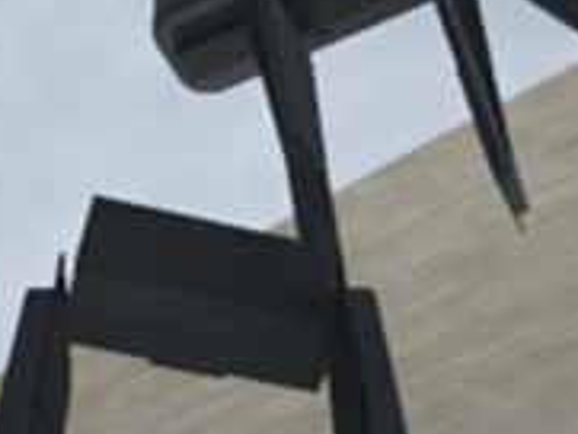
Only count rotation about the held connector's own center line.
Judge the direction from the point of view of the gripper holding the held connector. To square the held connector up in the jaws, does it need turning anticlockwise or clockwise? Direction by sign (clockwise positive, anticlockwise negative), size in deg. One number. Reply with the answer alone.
-15
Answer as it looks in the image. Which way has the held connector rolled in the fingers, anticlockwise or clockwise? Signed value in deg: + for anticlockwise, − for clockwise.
-15
